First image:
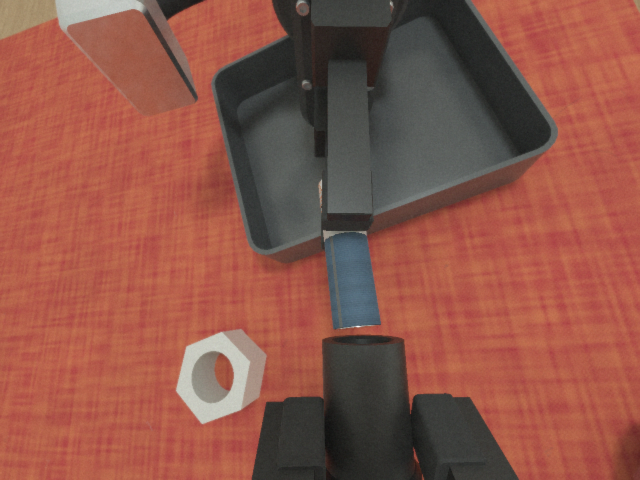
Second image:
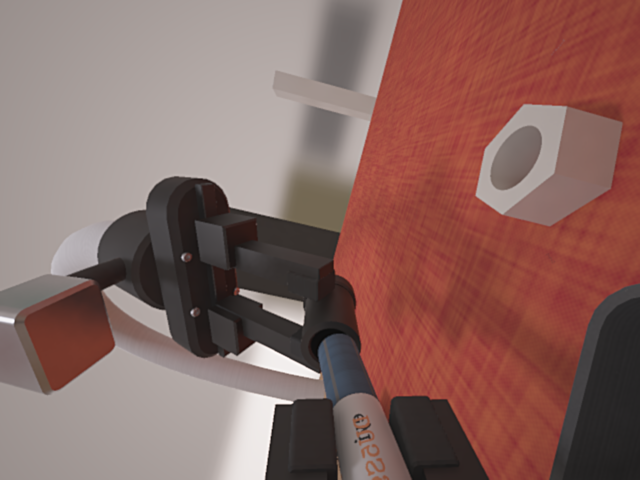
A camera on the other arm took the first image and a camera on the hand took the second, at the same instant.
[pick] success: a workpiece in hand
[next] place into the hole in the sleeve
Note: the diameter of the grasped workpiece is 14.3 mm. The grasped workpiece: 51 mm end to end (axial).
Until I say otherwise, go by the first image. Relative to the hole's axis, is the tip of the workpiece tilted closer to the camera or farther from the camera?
closer
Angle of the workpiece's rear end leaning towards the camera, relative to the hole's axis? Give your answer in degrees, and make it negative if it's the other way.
-7
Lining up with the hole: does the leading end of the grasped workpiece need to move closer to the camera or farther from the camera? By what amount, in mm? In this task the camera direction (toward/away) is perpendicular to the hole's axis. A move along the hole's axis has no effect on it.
closer, 2 mm
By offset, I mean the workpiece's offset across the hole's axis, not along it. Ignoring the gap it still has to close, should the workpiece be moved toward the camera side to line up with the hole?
Yes
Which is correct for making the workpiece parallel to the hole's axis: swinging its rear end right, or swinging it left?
right
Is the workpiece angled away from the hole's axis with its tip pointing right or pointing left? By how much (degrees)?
right, 5°
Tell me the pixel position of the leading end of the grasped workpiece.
x=357, y=327
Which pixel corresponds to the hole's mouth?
x=362, y=339
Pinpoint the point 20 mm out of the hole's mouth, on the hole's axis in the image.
x=358, y=269
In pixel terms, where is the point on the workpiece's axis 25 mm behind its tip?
x=346, y=248
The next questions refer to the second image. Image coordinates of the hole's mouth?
x=330, y=347
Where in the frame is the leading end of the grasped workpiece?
x=337, y=350
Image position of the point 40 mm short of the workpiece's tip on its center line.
x=369, y=460
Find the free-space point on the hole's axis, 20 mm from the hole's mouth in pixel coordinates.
x=332, y=391
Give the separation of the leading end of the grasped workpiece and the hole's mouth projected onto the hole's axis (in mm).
3 mm
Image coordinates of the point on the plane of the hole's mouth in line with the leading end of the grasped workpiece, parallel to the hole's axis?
x=337, y=345
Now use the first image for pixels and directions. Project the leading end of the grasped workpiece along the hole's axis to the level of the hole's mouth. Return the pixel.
x=357, y=338
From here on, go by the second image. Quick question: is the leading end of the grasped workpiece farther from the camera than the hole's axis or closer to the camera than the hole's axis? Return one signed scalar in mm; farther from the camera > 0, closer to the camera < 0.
-1
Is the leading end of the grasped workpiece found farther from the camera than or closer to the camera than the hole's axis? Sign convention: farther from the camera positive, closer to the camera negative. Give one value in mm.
-1
